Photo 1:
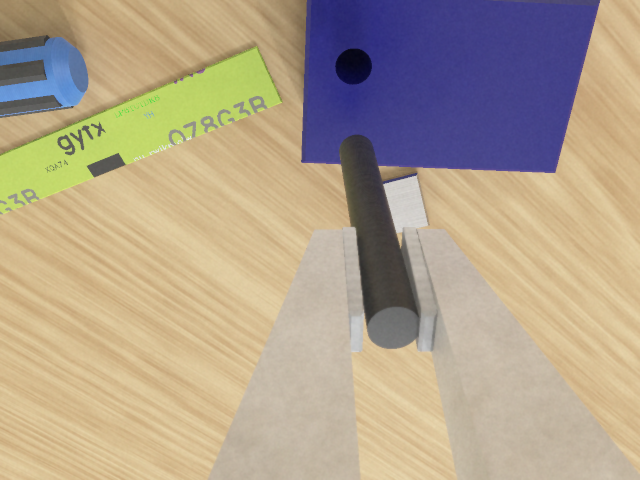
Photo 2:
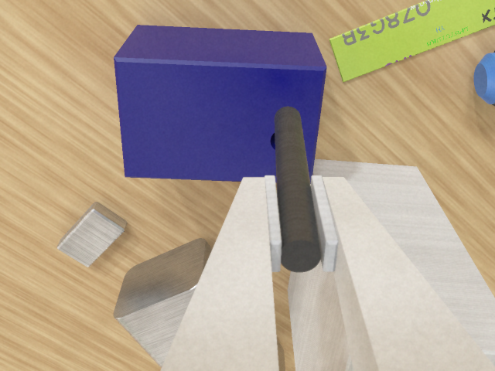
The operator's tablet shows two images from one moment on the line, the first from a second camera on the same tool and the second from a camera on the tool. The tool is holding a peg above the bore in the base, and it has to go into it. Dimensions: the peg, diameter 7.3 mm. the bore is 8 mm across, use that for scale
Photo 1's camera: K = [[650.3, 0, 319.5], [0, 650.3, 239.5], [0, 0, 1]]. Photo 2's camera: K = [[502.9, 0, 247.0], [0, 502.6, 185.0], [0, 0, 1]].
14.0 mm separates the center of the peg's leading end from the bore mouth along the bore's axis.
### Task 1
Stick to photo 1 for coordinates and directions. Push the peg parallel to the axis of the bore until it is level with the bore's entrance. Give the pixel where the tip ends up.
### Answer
[353, 125]

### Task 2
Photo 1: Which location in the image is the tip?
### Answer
[356, 150]

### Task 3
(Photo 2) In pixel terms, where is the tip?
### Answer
[287, 118]

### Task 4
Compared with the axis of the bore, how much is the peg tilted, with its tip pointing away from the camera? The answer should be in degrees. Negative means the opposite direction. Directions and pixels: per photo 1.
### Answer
0

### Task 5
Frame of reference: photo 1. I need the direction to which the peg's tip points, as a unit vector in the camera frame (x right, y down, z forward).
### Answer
[-0.04, -0.52, 0.85]

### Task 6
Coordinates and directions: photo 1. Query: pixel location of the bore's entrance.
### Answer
[353, 66]

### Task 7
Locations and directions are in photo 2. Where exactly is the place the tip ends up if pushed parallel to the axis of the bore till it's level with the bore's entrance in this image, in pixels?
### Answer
[284, 99]

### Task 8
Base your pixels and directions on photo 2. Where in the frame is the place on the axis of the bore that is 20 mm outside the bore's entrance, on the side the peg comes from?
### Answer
[287, 173]

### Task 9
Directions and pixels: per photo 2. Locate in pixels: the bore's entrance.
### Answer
[283, 140]

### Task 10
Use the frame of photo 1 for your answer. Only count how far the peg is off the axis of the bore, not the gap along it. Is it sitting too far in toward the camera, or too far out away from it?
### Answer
Too far out away from it

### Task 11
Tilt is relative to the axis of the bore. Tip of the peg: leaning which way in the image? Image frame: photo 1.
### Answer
Left

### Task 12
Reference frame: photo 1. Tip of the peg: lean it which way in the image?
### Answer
Right

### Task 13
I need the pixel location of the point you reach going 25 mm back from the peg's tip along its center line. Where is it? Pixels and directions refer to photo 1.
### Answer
[368, 207]

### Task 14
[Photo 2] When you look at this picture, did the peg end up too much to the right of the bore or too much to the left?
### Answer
right
